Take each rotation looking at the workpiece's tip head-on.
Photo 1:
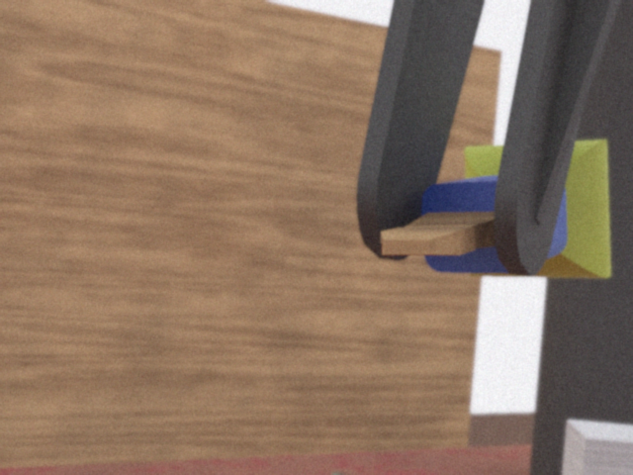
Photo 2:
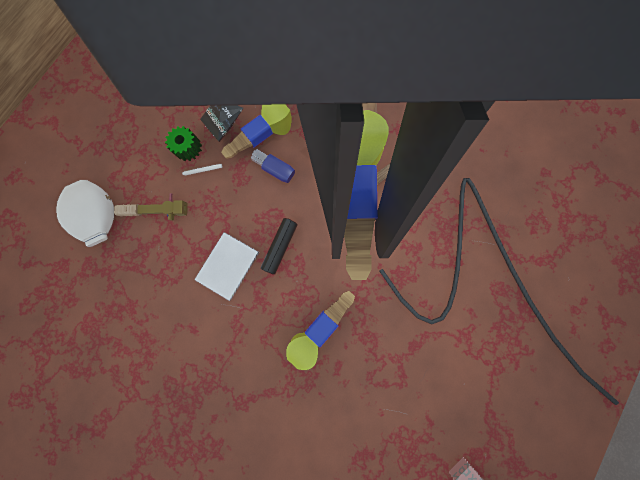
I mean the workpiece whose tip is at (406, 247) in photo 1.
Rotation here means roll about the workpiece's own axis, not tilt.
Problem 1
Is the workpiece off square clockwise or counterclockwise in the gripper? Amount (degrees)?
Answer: 6 degrees counterclockwise
